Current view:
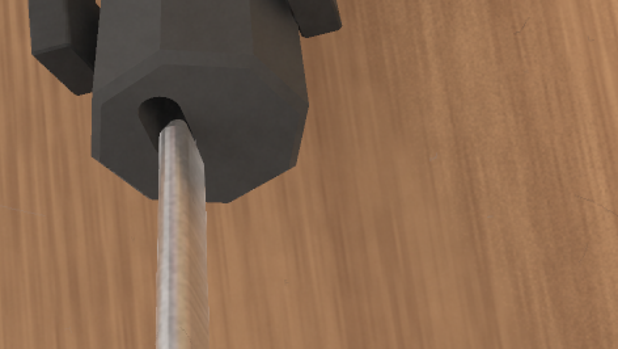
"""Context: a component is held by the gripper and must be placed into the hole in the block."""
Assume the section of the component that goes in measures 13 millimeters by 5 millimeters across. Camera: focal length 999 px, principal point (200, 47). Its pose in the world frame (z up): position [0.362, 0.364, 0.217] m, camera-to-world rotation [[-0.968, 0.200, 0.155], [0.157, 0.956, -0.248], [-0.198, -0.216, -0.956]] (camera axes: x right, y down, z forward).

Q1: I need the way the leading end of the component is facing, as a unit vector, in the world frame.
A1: [0.00, -0.82, -0.58]
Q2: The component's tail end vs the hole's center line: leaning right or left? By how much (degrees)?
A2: 0 deg
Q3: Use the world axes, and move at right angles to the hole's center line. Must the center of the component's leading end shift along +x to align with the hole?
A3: Yes
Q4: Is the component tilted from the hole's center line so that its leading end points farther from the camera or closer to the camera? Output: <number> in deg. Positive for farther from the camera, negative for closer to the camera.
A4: 0
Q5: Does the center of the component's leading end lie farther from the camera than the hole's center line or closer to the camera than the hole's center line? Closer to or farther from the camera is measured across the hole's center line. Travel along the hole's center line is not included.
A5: Closer
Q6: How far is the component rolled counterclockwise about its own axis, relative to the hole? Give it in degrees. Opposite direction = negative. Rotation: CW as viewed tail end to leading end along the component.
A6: 0
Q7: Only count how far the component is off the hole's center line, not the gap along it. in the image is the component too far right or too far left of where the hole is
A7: too far right
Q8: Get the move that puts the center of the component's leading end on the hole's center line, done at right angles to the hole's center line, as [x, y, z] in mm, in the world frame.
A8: [2.7, 0.1, -0.2]
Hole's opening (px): (167, 128)
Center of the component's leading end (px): (182, 135)
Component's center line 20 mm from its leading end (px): (182, 228)
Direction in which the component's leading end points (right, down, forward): [-0.02, -0.66, 0.76]
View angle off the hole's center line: 46 deg
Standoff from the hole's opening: 3 mm
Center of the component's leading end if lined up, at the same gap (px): (167, 138)
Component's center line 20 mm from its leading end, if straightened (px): (182, 228)
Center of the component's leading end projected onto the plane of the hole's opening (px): (182, 124)
